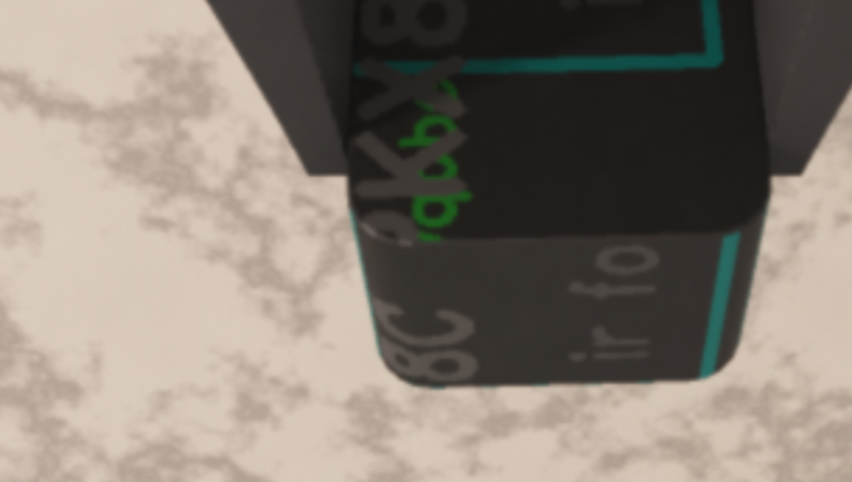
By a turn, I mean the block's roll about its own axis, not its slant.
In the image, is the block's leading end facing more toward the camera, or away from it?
Away

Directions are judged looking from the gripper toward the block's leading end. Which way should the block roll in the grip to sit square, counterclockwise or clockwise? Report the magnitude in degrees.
Clockwise, 2°

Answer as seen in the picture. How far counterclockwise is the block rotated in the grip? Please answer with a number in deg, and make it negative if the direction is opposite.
2

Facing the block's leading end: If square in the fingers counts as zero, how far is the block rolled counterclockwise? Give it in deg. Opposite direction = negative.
-2
